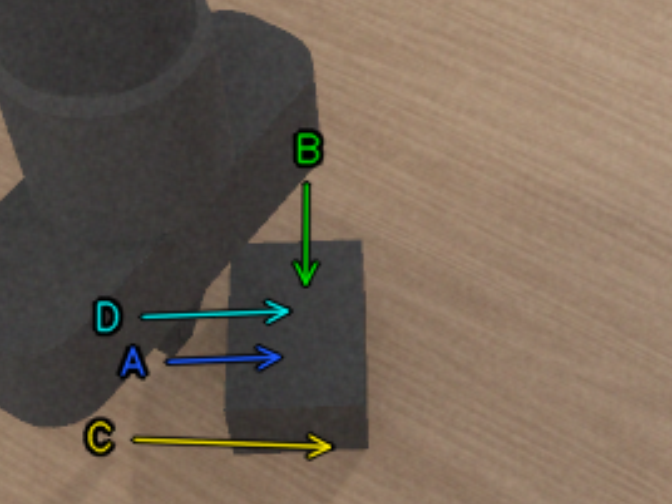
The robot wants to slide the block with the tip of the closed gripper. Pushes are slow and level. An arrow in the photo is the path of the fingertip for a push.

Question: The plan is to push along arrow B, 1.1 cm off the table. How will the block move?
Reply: It slides along with almost no turn.
